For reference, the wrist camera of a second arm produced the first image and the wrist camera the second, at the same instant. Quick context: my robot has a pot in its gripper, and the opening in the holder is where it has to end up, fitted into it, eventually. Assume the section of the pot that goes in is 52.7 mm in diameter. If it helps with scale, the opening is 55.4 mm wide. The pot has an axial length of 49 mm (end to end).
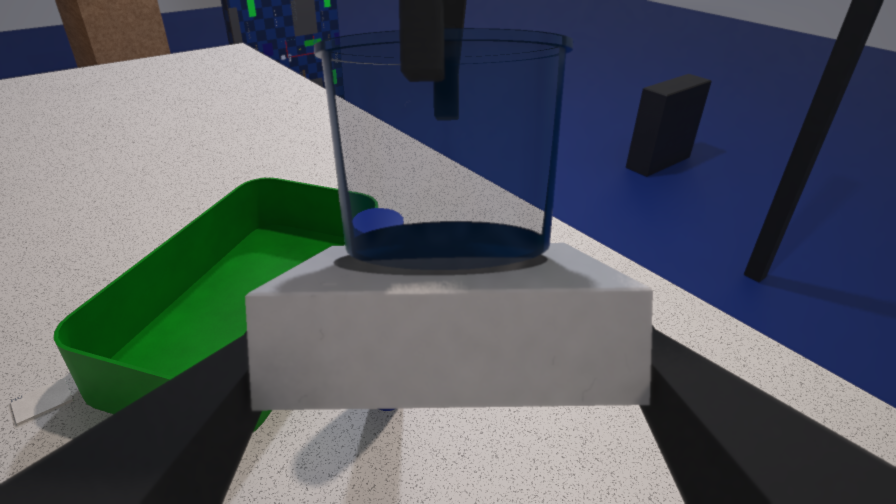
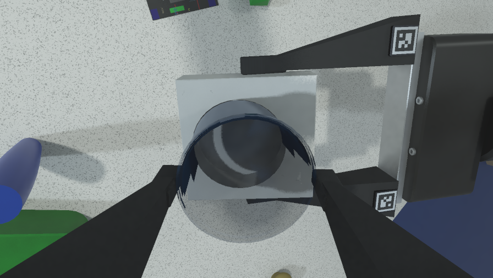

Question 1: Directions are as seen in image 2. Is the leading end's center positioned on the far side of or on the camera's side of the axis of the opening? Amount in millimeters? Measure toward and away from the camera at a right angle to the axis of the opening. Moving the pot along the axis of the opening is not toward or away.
Camera's side, 2 mm
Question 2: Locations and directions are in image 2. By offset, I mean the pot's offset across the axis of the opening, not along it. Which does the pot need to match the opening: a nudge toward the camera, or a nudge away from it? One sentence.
It needs a nudge away from the camera.
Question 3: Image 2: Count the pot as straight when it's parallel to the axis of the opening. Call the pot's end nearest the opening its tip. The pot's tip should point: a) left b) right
b
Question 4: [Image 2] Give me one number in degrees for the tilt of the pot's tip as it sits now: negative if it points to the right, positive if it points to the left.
+7°
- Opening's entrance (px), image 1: x=440, y=258
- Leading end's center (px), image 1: x=447, y=242
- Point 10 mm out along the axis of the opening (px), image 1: x=440, y=220
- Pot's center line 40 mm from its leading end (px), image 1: x=444, y=83
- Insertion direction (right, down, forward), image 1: [0.01, 0.99, 0.12]
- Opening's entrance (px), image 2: x=239, y=145
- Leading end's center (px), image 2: x=238, y=145
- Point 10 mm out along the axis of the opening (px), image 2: x=238, y=152
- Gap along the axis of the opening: 4 mm
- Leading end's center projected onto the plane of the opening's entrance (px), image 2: x=238, y=142
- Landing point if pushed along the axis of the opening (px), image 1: x=448, y=258
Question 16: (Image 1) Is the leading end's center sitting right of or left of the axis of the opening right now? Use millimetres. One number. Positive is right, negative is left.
2
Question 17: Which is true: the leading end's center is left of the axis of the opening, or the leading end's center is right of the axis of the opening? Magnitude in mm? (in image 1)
Right, 2 mm
